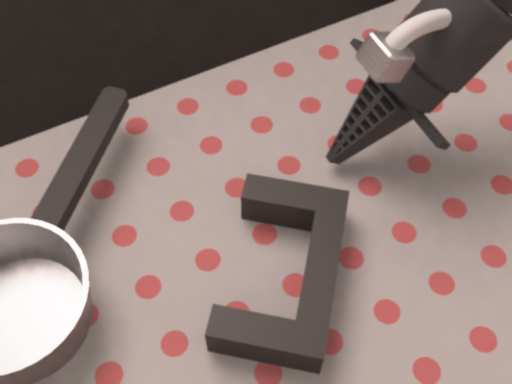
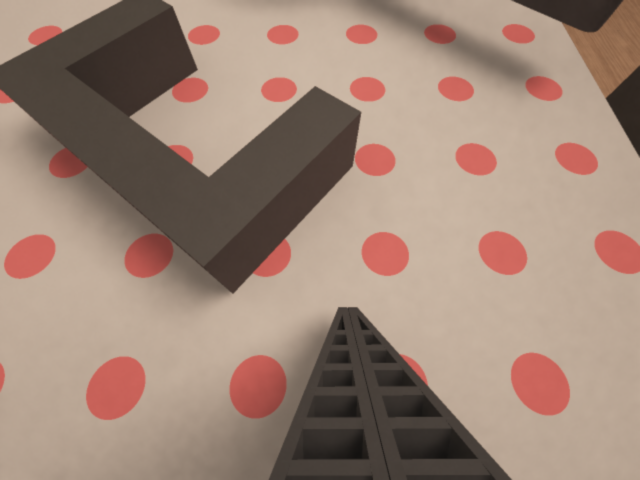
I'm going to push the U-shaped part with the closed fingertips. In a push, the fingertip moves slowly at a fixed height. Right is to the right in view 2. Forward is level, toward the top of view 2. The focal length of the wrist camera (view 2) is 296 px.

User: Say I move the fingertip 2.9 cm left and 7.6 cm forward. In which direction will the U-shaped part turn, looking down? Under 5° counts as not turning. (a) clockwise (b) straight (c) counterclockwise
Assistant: c

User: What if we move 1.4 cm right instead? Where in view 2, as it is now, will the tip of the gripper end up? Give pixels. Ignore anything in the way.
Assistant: (386, 324)

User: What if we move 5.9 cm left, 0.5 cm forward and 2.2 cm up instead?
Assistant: (155, 295)

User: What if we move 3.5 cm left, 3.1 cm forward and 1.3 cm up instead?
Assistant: (250, 230)

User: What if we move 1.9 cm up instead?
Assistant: (352, 315)

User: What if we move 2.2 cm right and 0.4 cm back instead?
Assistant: (408, 336)

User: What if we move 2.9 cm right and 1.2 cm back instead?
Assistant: (432, 361)
